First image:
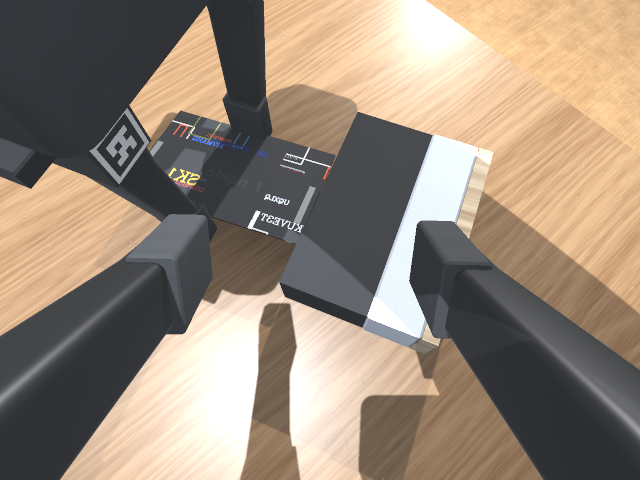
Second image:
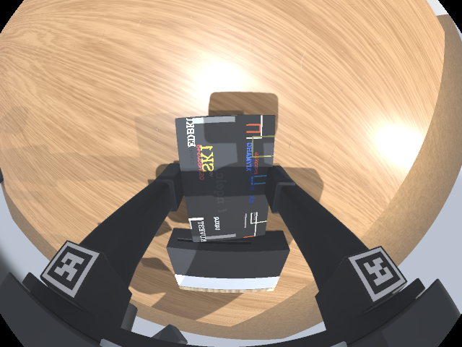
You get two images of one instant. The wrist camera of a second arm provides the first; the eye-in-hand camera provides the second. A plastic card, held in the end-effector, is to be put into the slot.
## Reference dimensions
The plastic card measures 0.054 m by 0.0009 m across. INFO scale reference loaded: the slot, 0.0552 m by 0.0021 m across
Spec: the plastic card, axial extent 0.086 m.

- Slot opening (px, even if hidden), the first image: (312, 218)
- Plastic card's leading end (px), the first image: (317, 196)
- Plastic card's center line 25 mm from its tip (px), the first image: (267, 181)
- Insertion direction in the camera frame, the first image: [0.93, 0.34, -0.15]
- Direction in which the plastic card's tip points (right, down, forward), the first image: [0.95, 0.30, -0.13]
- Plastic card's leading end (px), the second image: (229, 239)
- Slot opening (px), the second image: (213, 242)
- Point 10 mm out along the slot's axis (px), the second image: (213, 232)
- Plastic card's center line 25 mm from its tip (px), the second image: (229, 212)
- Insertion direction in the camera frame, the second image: [-0.03, 0.92, 0.40]
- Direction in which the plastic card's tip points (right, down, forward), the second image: [0.02, 0.92, 0.40]
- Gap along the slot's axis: 2.5 mm
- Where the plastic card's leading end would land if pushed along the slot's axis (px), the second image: (229, 241)
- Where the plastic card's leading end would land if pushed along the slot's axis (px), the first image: (322, 198)
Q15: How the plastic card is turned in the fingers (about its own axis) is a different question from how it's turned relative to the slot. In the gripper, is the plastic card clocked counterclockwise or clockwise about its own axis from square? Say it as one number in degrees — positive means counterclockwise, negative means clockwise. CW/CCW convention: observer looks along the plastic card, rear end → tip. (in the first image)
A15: +7
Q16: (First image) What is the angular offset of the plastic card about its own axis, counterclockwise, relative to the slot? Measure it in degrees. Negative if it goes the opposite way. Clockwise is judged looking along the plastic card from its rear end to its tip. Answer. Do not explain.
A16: +8
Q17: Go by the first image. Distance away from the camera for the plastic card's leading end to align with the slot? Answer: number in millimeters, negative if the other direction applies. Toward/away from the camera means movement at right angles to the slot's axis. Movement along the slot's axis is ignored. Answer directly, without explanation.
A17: -6.1
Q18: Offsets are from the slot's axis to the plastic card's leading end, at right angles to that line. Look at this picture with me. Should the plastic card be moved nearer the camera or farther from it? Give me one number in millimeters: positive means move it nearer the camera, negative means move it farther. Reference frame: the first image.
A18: +6.1 mm
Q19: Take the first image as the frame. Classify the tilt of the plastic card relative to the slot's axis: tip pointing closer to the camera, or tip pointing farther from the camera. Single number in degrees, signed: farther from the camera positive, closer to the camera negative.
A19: +1
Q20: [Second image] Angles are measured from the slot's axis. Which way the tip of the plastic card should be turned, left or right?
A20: It should be turned to the left.
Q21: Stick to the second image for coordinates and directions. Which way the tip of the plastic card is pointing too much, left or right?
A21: It points too much to the right.
